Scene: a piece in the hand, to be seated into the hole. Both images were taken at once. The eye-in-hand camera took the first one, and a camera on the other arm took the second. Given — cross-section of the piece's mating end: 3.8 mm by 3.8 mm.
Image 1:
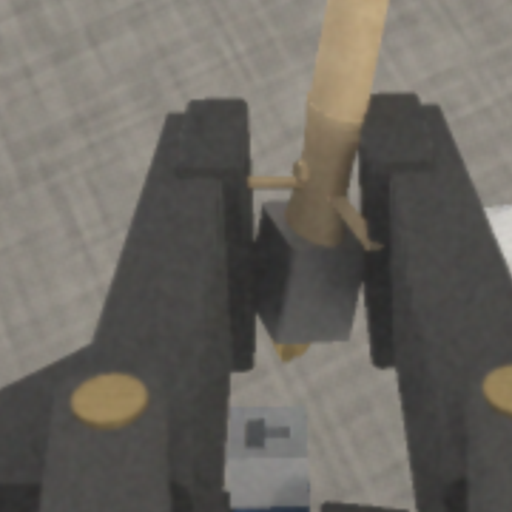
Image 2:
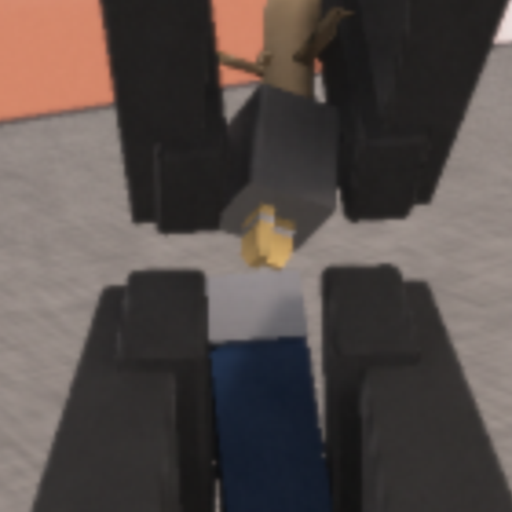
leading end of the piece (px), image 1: (289, 354)
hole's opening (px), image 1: (268, 431)
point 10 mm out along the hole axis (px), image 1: (263, 342)
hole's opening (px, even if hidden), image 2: (249, 294)
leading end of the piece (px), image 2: (267, 264)
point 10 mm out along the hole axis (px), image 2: (236, 185)
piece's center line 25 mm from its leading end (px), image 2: (292, 30)
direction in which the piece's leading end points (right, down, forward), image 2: [-0.14, 0.80, -0.58]
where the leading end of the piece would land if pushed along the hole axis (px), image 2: (274, 318)
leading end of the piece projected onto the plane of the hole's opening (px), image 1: (291, 397)

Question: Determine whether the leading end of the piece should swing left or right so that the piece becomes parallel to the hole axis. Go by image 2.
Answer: right

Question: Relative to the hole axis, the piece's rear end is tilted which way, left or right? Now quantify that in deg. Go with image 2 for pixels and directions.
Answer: right, 12°

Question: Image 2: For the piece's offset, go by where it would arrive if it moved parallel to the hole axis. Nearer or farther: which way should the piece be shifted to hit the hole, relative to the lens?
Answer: Nearer

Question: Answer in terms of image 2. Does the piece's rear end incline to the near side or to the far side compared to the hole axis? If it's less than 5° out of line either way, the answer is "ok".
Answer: ok

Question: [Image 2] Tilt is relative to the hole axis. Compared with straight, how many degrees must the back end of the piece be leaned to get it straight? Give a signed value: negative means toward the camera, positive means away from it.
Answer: -3°

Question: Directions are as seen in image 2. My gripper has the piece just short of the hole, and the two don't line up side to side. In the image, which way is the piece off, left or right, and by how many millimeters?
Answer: Right, 1.8 mm

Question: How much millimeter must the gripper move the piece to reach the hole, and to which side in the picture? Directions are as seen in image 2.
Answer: 1.8 mm to the left

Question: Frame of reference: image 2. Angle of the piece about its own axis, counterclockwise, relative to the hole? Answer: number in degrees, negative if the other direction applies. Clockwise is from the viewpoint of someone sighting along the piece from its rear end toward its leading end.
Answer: 20
